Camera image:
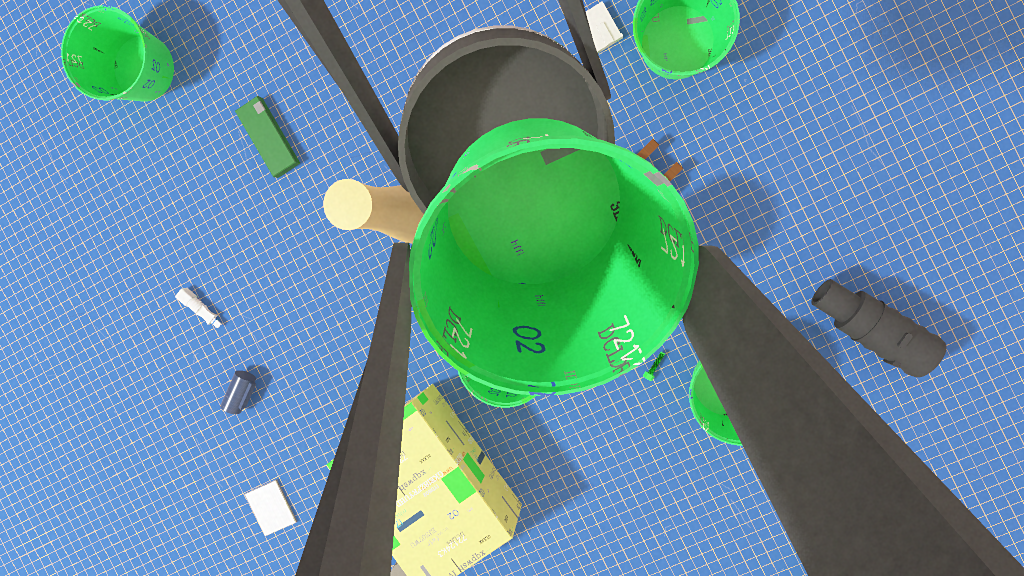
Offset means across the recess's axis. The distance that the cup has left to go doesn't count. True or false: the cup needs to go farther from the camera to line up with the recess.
False

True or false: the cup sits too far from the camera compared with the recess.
True

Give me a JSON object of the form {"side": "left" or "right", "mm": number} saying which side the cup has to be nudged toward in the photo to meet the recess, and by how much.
{"side": "left", "mm": 3.0}

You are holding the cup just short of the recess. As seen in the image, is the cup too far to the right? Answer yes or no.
Yes
